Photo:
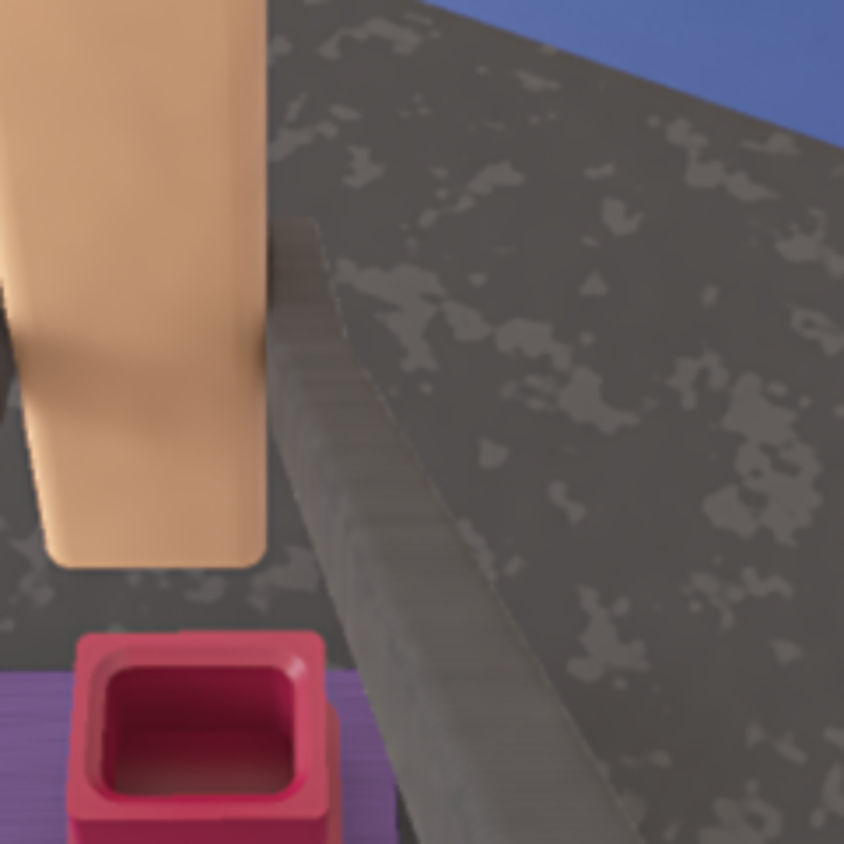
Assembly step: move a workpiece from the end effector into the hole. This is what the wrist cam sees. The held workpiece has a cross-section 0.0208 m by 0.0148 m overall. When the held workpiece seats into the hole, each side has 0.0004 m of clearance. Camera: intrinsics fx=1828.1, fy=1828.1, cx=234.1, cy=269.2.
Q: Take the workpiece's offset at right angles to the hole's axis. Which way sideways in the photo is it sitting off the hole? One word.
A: left

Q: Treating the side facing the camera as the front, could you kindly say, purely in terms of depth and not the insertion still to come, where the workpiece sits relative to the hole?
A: Behind it

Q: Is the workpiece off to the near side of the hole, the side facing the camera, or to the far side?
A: far
